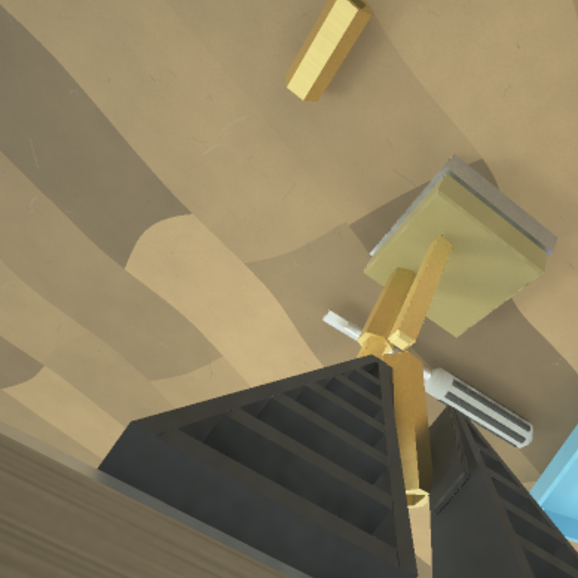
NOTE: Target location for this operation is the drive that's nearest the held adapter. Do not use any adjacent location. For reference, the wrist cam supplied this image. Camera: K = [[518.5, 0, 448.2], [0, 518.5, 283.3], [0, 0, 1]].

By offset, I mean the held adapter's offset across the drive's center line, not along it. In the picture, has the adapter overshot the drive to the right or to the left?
It has overshot to the right.
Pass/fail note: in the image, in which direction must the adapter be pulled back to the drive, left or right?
Left
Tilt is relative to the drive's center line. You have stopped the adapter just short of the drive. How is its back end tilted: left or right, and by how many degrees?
Right, 22°
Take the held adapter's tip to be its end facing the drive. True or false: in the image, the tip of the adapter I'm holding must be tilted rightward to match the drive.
True
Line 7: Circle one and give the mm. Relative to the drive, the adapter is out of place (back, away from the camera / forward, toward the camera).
Forward, toward the camera, 7.9 mm
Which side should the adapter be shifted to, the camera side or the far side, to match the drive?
The far side, 7.9 mm.
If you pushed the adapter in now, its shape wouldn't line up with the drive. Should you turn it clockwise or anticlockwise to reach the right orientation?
Turn it clockwise.
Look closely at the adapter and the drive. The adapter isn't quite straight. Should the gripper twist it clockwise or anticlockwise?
clockwise
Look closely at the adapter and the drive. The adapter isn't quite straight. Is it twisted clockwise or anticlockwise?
anticlockwise
